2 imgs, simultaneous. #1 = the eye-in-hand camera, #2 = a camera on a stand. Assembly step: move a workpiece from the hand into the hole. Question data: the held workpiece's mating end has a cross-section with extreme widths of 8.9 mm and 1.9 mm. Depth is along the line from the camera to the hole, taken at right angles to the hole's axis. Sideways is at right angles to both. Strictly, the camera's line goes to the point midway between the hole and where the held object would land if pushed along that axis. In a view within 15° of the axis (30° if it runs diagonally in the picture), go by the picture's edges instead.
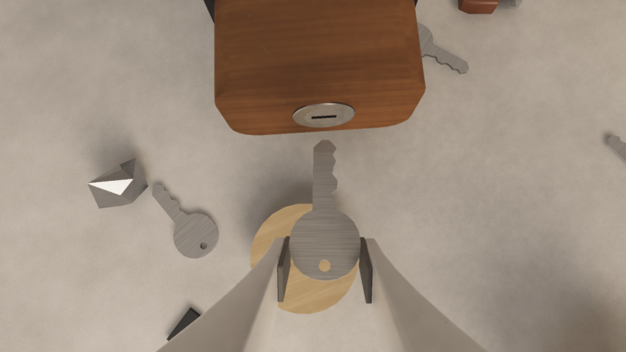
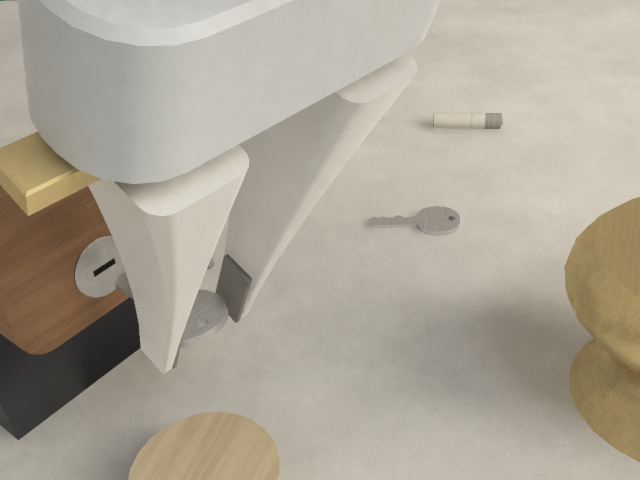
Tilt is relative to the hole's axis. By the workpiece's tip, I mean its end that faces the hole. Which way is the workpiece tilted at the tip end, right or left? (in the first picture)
Right

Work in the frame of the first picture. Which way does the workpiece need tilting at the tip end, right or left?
Left

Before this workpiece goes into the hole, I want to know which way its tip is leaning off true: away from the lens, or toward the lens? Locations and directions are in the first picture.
Away from the lens
